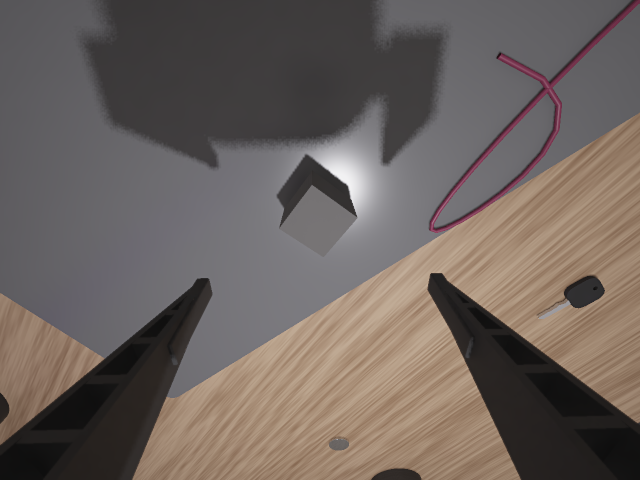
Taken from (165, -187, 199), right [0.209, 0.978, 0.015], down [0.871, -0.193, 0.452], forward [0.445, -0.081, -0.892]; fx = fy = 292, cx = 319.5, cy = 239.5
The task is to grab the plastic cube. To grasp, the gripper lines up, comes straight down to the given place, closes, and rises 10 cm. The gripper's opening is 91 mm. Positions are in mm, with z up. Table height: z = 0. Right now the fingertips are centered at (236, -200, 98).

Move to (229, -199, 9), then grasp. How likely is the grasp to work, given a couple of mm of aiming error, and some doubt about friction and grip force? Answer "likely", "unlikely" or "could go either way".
could go either way

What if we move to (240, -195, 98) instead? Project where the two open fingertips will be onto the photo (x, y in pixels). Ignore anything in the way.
(226, 291) and (441, 286)

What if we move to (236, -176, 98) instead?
(266, 275) and (486, 270)
